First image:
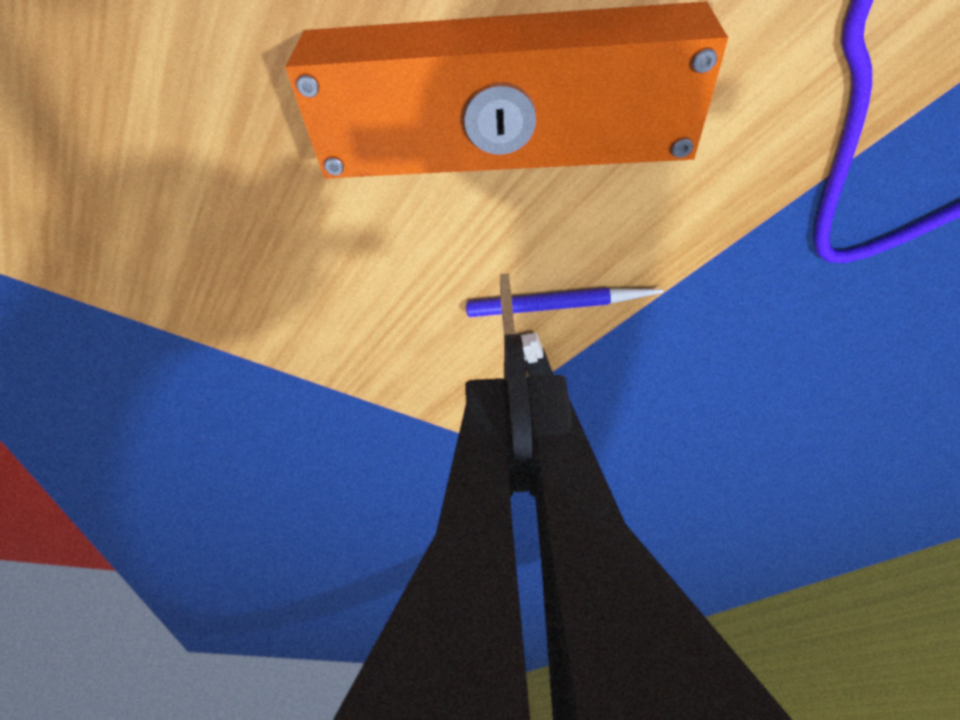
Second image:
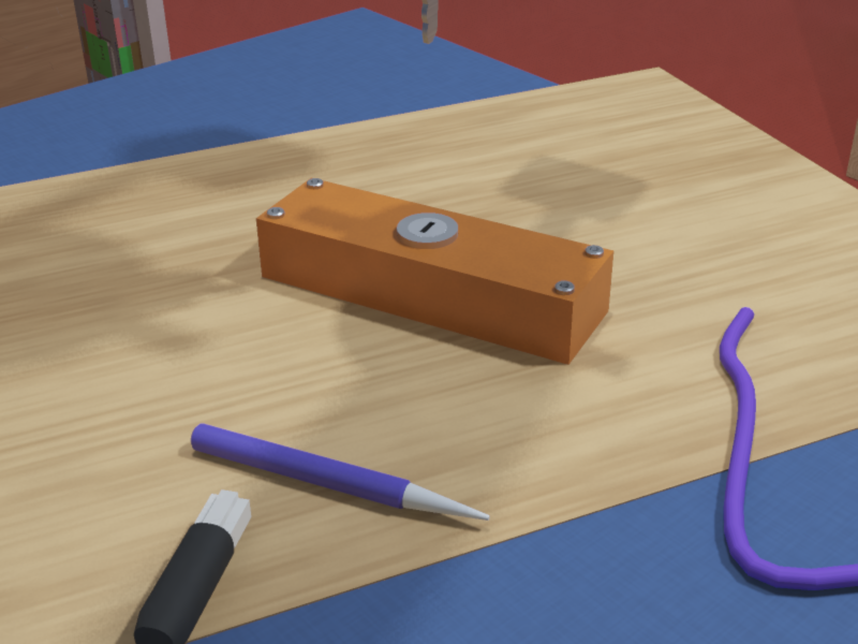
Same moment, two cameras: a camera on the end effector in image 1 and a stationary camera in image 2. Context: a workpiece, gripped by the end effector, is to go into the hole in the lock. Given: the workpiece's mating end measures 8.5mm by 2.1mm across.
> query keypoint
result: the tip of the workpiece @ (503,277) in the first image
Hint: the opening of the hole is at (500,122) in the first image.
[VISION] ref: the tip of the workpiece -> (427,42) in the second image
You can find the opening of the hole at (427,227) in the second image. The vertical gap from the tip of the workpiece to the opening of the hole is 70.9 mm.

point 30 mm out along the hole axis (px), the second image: (426,153)
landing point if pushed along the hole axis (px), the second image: (430,227)
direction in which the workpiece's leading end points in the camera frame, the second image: [-0.03, 0.80, 0.60]
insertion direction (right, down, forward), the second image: [0.01, 0.83, 0.55]
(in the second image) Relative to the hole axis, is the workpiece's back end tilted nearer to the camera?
yes
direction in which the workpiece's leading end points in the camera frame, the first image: [-0.04, -0.82, 0.57]
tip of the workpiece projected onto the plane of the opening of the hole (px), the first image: (502,120)
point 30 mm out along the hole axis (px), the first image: (500,178)
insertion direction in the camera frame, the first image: [0.02, -0.80, 0.60]
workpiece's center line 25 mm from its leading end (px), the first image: (511,362)
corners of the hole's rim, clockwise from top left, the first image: (495,108), (503,108), (504,135), (497,135)
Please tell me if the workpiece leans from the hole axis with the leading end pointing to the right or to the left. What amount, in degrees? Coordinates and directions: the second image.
2° left
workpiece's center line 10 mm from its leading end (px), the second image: (428,13)
